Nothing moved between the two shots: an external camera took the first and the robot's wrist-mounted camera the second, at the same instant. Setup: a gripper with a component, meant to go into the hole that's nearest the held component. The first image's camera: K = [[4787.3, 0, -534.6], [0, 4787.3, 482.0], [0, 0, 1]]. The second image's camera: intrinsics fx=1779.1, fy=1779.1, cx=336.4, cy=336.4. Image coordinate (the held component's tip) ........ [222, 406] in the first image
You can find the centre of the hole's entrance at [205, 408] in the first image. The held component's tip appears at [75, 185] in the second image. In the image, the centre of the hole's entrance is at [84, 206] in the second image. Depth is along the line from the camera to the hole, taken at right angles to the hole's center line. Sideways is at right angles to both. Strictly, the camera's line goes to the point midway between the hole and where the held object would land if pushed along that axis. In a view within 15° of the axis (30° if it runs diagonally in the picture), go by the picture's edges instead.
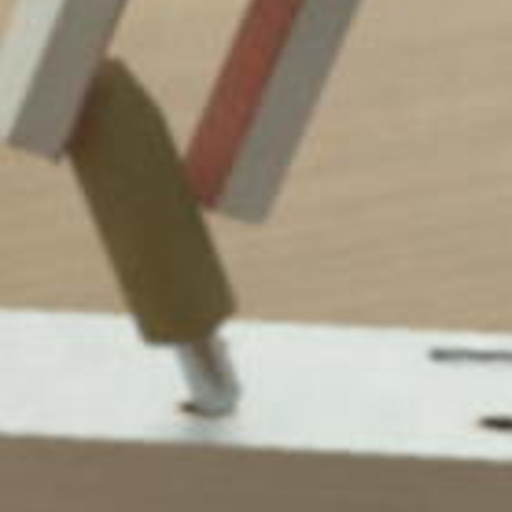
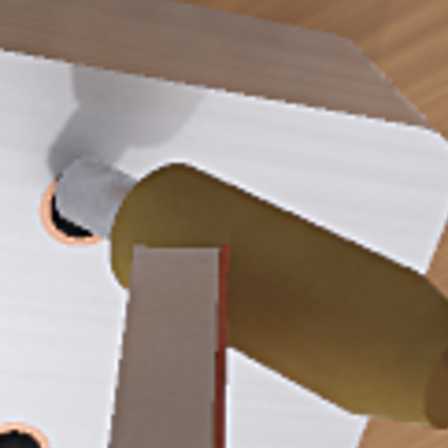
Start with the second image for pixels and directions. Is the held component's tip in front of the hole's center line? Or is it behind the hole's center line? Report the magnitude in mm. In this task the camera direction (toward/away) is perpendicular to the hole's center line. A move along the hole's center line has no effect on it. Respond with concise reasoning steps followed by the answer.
The second image: tip at [75, 185], hole at [84, 206]
The first image: tip at [222, 406], hole at [205, 408]
Let g be the gap along the axis, d the offset away from the second image's camera, and s the offset to the right in the second image
s ≈ 0.2 mm
In the second image it looks -1.8 mm out along the axis: 0.52 g + 0.86 d = -1.8
In the first image it looks 0.4 mm out along the axis: 0.96 g + 0.22 d - 0.2 s = 0.4
Solving: g = 1.1 mm, d = -2.8 mm
So: In front, 2.8 mm
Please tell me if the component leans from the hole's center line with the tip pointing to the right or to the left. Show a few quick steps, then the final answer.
Tip at [75, 185]
30 mm back along its center line: [337, 318]
If it were straight, that would be at [180, 381]
The difference has a component of 170.6 px to the right
At about 14.18 px/mm, that's 170.6 / 14.18 = 12.0 mm
Its rear end leans asin(12.0 / 30) = 24° that way, so its tip points to the left
So: Left
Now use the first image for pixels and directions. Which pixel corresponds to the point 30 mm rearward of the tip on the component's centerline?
[128, 169]
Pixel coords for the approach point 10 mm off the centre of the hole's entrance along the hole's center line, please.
[211, 321]
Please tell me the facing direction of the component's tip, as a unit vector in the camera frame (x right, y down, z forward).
[0.39, 0.83, 0.39]
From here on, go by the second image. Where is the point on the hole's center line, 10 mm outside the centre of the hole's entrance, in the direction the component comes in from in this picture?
[115, 264]
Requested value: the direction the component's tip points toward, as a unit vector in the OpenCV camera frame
[-0.72, -0.37, 0.59]
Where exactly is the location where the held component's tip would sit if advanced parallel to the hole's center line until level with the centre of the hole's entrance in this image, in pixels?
[72, 179]
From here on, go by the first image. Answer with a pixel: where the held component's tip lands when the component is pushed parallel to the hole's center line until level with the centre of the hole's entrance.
[221, 415]
